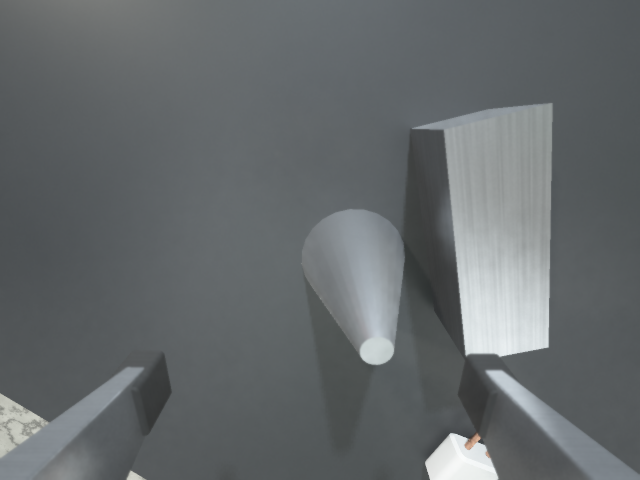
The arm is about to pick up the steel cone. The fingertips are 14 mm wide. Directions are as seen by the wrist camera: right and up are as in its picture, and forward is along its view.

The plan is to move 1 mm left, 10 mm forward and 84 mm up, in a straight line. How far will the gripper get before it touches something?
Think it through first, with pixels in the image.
Path of the gripper's tip: [315, 373] to [312, 107]
Height above the table: 97 mm to 59 mm
Nothing is in the way.
Answer: All the way

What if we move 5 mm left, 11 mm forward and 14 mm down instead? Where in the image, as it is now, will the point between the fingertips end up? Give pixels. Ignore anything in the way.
[299, 401]

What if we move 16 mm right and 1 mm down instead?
[369, 377]

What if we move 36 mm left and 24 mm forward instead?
[220, 346]

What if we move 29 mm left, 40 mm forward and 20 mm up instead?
[247, 286]

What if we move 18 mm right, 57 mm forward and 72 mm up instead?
[354, 173]

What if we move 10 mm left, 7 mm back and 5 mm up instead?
[279, 366]

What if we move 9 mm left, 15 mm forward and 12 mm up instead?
[290, 319]

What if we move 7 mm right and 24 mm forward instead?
[334, 345]
